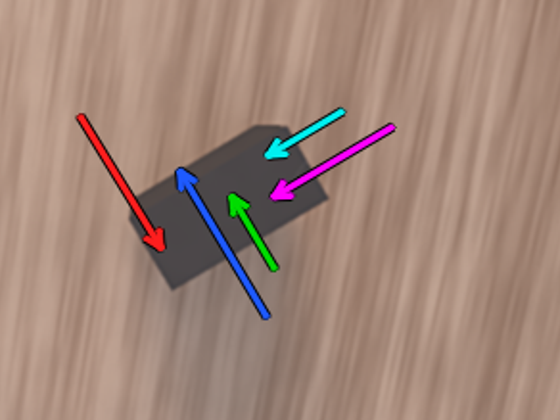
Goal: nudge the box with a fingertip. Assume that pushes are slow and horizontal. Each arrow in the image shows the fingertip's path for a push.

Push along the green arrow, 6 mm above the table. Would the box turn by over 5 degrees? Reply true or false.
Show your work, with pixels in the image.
The push goes from (274, 268) to (232, 197).
In the image, it goes mostly up.
The center of mass is at (218, 198). Projected to the push's height, it's at (211, 191).
The push's line passes right of the center of mass.
Pushing up, right of the center of mass, turns it counterclockwise.
Answer: true
